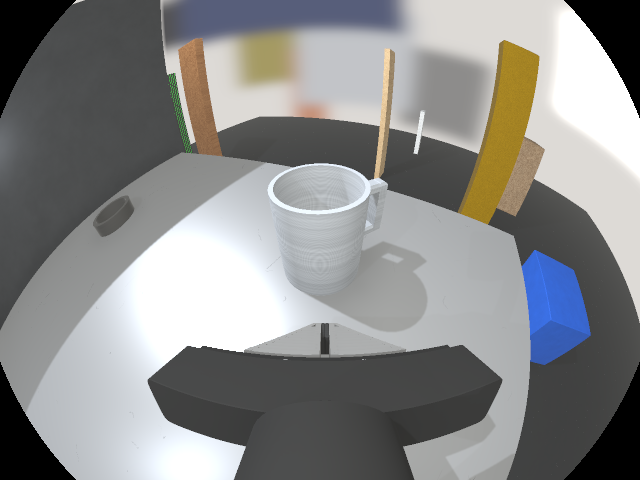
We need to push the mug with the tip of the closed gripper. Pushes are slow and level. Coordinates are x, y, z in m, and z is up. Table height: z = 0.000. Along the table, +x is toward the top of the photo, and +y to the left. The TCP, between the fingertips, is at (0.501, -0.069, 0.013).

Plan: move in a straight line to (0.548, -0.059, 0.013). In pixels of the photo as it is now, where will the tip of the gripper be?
(311, 276)

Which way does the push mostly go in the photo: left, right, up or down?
up

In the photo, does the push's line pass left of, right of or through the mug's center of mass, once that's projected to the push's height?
Left of it

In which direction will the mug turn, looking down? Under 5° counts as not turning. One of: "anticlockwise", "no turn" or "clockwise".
clockwise

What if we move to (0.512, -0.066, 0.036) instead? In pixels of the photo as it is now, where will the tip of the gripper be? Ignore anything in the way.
(320, 301)

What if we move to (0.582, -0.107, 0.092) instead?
(376, 164)

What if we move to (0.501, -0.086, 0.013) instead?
(350, 330)

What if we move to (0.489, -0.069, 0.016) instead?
(325, 345)
